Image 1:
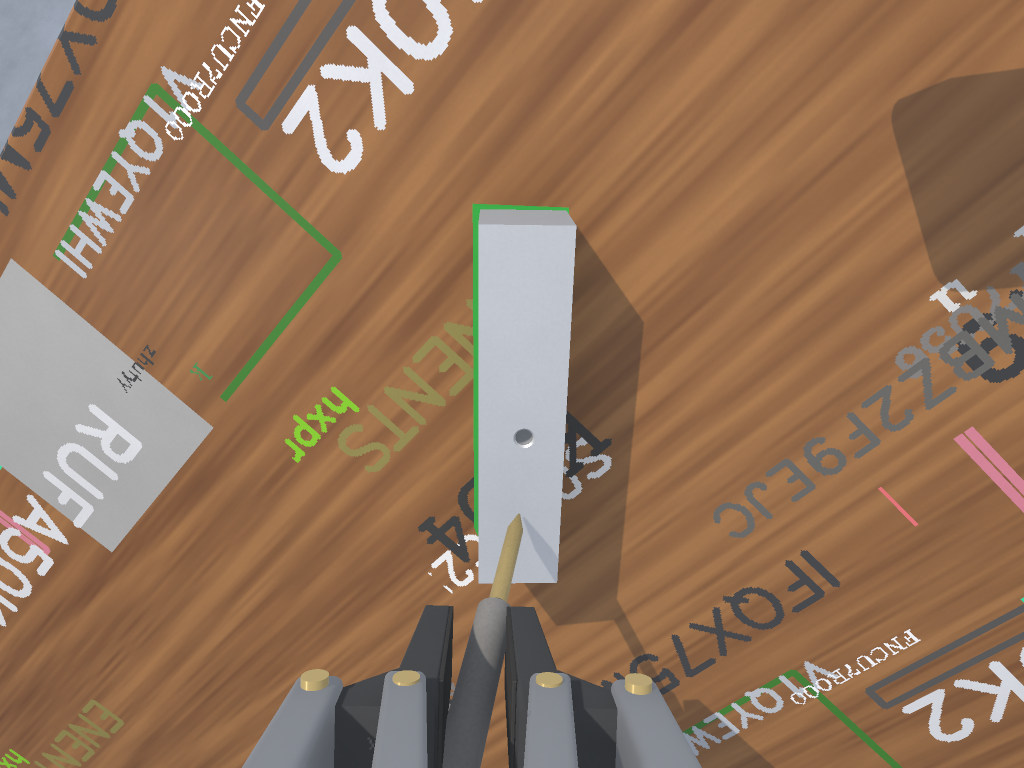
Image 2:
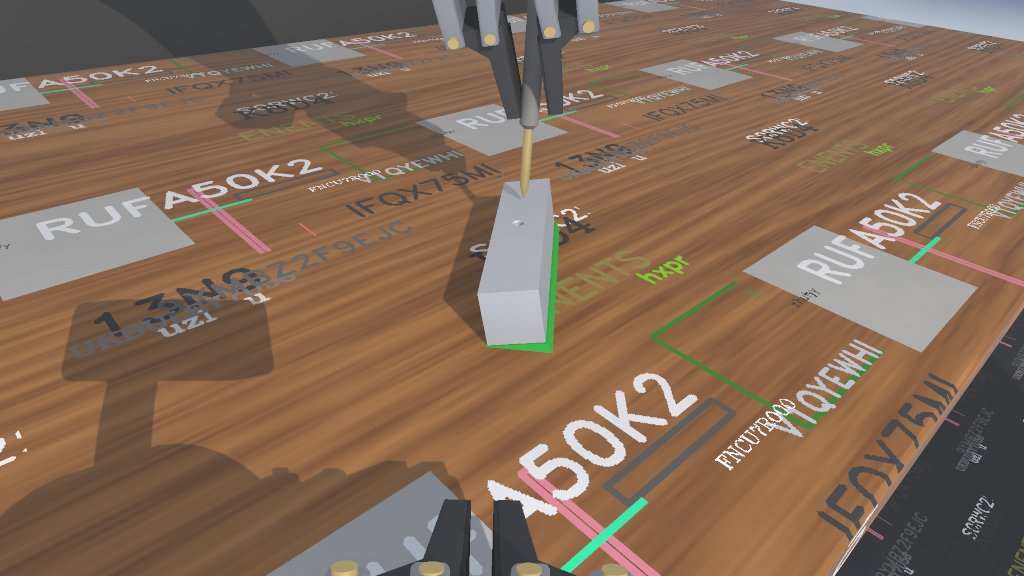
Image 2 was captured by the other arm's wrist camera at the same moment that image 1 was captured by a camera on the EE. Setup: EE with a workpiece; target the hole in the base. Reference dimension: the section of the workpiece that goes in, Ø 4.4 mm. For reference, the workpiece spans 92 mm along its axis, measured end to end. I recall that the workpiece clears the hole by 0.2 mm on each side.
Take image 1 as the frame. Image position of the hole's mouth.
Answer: (524, 438)
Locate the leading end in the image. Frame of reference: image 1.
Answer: (519, 514)
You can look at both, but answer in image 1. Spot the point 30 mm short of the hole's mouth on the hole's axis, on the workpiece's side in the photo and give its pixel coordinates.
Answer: (529, 497)
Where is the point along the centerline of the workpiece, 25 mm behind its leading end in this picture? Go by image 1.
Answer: (503, 578)
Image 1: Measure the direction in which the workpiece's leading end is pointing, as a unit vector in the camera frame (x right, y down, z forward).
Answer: [0.17, -0.48, 0.86]
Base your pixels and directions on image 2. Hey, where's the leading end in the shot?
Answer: (523, 198)
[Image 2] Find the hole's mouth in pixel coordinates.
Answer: (518, 223)
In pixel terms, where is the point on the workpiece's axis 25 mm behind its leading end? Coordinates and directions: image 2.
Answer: (527, 147)
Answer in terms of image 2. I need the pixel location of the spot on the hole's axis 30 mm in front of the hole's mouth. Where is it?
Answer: (508, 160)
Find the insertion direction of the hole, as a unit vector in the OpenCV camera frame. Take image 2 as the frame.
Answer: [0.14, 0.84, 0.53]
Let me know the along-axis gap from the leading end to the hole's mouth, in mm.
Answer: 1 mm
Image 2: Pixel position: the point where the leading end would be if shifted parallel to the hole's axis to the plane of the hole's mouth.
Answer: (523, 201)
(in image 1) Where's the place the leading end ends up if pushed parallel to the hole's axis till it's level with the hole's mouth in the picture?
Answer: (518, 511)
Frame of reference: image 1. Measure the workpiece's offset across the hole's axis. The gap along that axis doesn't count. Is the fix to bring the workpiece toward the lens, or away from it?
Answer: Toward the lens, 23 mm.
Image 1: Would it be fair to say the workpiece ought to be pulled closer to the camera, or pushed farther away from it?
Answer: pulled
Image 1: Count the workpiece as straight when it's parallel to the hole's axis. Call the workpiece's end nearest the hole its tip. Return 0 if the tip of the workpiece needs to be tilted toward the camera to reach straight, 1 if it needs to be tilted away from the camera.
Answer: 1
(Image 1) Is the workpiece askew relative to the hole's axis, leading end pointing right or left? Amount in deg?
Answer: right, 11°
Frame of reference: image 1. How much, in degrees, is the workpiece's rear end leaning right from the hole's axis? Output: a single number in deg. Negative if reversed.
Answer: -11
